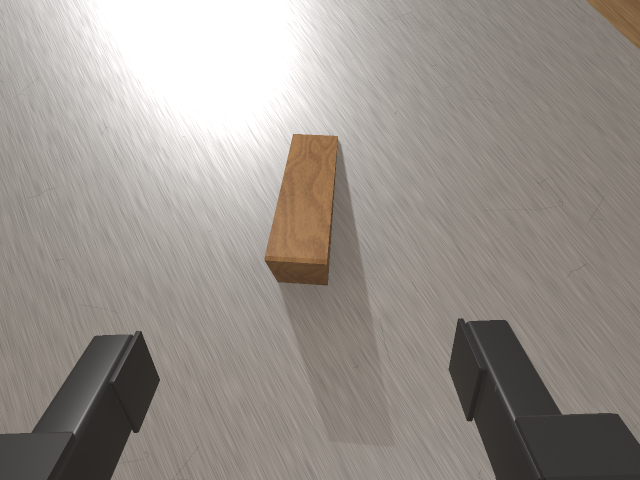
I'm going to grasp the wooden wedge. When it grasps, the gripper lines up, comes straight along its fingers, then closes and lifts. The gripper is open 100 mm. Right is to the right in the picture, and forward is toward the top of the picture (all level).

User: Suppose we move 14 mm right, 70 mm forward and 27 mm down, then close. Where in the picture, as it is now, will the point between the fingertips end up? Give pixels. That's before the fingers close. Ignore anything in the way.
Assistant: (338, 192)

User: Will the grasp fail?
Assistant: No.
